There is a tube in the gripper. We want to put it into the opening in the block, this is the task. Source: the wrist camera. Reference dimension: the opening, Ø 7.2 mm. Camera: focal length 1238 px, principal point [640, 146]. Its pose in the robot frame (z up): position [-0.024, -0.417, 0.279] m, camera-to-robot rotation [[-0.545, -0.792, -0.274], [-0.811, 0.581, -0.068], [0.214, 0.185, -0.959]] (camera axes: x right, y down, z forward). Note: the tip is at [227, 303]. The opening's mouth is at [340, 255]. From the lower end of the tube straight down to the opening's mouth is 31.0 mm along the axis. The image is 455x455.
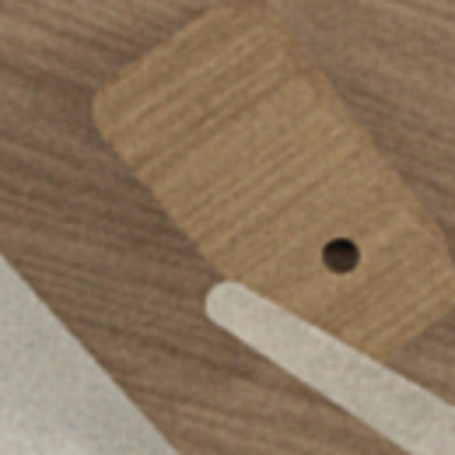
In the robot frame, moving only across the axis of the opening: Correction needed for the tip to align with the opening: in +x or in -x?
-x

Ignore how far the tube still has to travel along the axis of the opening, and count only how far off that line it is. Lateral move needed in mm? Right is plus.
17.2 mm

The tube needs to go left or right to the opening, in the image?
Right

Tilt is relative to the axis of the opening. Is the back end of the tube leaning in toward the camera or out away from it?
toward

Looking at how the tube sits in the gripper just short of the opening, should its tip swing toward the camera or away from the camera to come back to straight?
Its tip should swing 9° toward the camera.

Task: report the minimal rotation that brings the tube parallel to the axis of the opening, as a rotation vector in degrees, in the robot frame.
[-22, 12, 0]

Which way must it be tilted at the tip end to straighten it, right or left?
right

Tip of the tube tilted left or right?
Left

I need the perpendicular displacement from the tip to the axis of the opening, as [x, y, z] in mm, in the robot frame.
[-11.1, -13.3, 0.0]

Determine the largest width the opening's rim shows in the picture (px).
39

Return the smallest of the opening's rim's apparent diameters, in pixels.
36

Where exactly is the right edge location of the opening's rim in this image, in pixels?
[359, 259]

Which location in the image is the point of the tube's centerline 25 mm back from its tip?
[285, 339]

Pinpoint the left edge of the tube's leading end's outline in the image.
[206, 301]

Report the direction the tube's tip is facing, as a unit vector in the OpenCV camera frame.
[-0.60, -0.11, 0.79]

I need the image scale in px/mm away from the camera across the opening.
5.1

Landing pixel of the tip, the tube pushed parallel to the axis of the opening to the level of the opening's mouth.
[245, 252]

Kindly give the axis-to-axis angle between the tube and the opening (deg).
25
